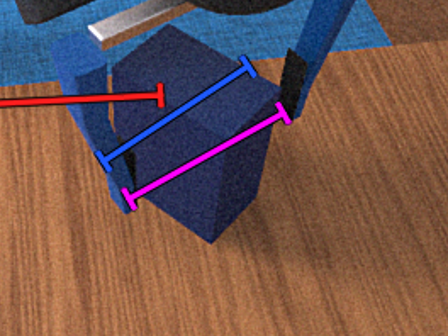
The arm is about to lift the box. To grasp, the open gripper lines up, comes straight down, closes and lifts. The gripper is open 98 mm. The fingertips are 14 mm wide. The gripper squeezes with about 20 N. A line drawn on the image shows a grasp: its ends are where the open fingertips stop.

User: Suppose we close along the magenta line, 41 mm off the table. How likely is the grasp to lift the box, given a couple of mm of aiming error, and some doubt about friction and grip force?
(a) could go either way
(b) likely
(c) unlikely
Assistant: b
